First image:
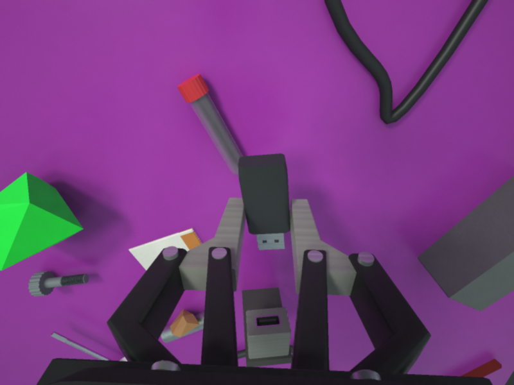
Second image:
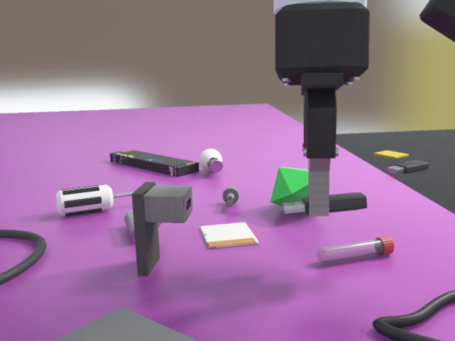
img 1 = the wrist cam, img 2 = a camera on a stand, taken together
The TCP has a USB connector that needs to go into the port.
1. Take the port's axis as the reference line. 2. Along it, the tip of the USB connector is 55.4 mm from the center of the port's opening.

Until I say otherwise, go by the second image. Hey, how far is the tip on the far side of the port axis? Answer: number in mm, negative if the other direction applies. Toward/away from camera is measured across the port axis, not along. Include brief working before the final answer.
The second image: tip at (283, 208), port at (188, 203)
The first image: tip at (271, 245), port at (267, 320)
Let g be the gap along the axis, d the offset away from the second image's camera, and s the offset downward in the second image
s ≈ 1.9 mm
In the second image it looks 54.1 mm out along the axis: 0.98 g + 0.21 d = 54.1
In the first image it looks 0.7 mm across the axis (right is positive): -0.99 d + 0.15 s = 0.7
Solving: g = 55.3 mm, d = -0.4 mm
=> -0.4

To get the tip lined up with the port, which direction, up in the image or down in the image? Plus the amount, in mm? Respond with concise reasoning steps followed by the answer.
Tip at (283, 208), port at (188, 203)
Gap along the axis ≈ 55.4 mm
Pushed straight in, it lands at (188, 207)
Its miss has a component of 3.2 px down in the image
Scale that way ≈ 1.7 px/mm
Offset = 3.2 / 1.7 = 1.9 mm
=> 1.9 mm up

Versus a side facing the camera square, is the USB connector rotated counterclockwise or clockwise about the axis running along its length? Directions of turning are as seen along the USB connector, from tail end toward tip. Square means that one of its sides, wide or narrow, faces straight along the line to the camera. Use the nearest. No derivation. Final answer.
Counterclockwise

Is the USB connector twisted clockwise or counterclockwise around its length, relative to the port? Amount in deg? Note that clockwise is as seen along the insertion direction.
8 degrees clockwise

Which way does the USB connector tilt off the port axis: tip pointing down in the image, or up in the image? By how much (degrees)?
7 degrees down

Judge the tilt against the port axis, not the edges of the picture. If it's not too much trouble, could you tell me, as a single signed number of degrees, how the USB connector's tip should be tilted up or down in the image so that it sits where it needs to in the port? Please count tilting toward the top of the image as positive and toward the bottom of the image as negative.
+7°
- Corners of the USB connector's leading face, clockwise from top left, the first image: (258, 242), (284, 241), (285, 249), (258, 250)
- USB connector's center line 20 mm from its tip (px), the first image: (267, 213)
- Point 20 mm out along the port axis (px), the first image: (268, 298)
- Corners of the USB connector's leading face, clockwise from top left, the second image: (282, 203), (283, 206), (284, 214), (282, 210)
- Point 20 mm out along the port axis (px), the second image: (222, 204)
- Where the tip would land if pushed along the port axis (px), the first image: (269, 318)
